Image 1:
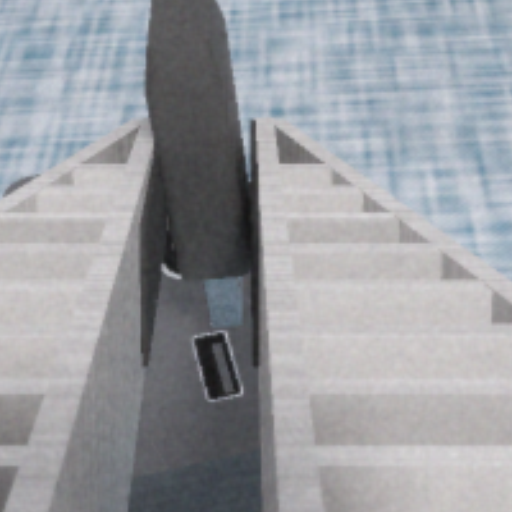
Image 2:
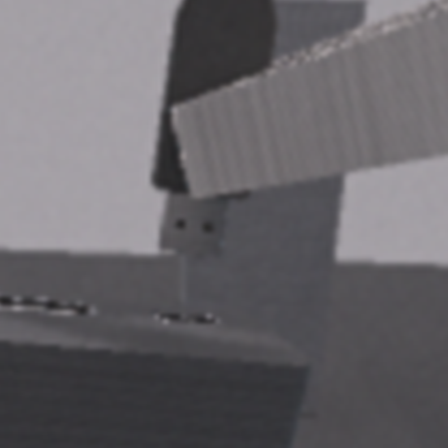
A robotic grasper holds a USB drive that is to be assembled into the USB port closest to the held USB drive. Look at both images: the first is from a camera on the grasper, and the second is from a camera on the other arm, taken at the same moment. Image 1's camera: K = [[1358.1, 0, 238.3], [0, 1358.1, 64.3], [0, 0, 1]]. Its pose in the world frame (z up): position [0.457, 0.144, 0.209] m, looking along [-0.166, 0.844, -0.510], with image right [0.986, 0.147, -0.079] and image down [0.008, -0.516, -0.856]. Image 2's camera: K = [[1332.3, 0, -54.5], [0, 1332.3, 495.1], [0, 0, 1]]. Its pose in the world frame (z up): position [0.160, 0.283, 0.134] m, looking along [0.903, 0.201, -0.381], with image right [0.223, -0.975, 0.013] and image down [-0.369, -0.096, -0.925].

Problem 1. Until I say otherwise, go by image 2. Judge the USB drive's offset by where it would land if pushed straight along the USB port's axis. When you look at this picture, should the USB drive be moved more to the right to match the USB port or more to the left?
right
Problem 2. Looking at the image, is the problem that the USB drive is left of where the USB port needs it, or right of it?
It's left of it.
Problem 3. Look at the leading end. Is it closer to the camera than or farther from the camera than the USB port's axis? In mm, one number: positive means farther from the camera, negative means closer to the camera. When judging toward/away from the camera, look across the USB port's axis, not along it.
2.1
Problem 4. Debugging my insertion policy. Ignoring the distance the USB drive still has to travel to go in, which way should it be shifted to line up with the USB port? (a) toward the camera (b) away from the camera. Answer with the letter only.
a
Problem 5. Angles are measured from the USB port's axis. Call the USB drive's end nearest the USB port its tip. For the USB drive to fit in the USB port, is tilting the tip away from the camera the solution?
No
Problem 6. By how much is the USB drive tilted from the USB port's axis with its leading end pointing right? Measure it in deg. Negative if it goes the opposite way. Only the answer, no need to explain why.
1.7
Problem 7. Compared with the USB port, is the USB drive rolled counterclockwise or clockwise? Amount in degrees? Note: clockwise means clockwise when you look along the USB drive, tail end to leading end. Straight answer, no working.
clockwise, 12.8°
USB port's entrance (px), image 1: (216, 365)
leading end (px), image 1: (227, 297)
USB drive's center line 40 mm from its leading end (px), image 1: (189, 75)
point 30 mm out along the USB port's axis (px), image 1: (202, 219)
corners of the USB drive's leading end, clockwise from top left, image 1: (212, 270), (242, 268), (242, 326), (210, 329)
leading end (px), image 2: (188, 252)
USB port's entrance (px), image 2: (186, 318)
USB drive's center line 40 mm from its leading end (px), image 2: (222, 37)
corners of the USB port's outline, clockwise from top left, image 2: (153, 312), (212, 318), (220, 324), (160, 319)
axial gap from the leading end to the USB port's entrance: 12.6 mm
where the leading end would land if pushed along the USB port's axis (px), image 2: (176, 314)
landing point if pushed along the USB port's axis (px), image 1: (232, 355)
